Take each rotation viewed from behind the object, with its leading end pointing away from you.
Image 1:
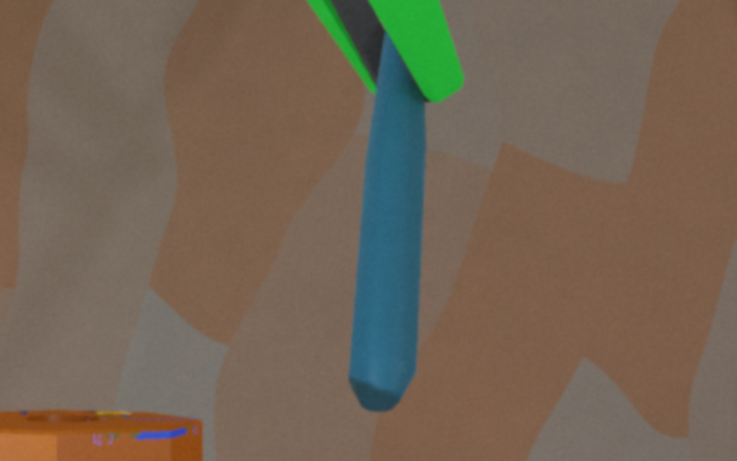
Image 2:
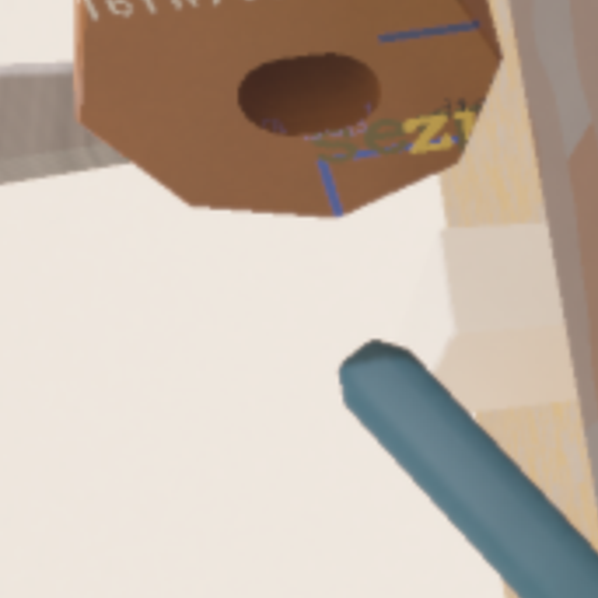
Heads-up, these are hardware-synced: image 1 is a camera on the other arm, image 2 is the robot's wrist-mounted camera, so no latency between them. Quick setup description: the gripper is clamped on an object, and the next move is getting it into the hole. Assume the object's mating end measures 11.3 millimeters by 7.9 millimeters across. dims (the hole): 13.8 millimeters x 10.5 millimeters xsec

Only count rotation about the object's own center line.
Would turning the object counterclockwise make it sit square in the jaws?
Yes
